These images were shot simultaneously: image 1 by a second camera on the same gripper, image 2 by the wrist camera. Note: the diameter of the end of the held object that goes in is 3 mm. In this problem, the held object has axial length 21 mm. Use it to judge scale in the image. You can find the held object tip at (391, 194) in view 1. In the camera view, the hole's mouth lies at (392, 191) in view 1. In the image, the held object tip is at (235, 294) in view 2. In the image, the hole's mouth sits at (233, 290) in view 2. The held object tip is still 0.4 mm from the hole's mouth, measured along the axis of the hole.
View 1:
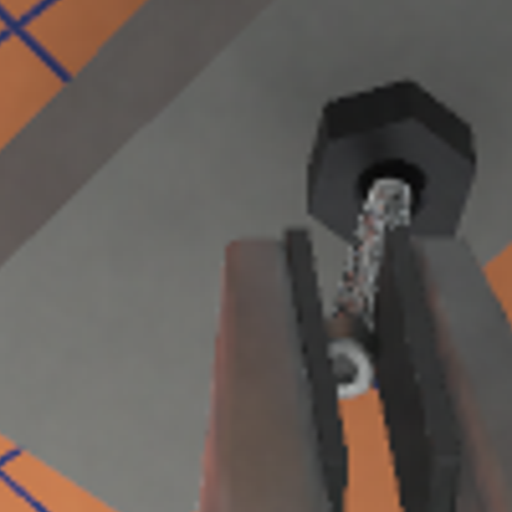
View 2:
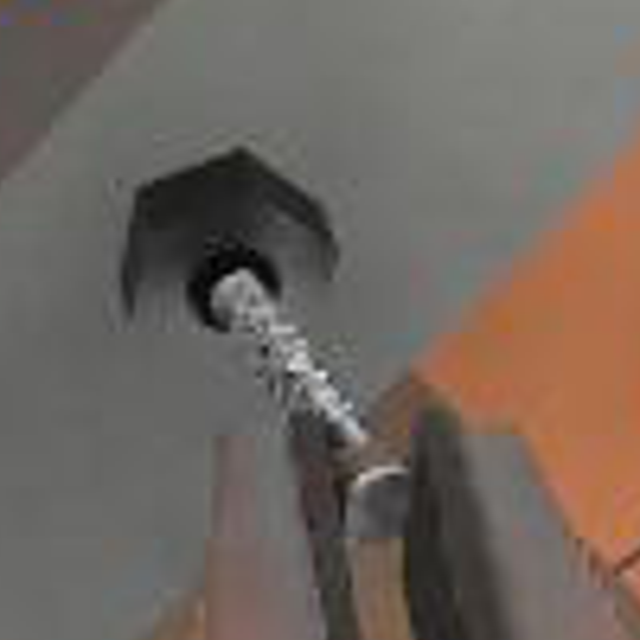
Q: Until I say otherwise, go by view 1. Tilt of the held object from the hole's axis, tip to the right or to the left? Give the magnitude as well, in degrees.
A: 11° right

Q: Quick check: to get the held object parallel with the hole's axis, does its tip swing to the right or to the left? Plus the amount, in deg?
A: 11° left

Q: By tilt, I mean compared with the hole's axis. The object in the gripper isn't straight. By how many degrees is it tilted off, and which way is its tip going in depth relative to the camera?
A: 3°, tip away from the camera

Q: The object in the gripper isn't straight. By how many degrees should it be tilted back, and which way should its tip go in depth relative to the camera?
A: 3°, tip toward the camera

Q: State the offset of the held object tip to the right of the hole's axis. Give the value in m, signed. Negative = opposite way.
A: -0.0001

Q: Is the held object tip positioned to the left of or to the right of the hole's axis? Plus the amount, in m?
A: 0.0001 m left
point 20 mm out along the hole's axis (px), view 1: (408, 371)
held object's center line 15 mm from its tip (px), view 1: (354, 318)
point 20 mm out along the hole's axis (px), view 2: (294, 499)
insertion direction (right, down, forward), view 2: [-0.08, -0.56, 0.82]
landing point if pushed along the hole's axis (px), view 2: (234, 290)
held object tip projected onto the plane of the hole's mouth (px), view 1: (391, 191)
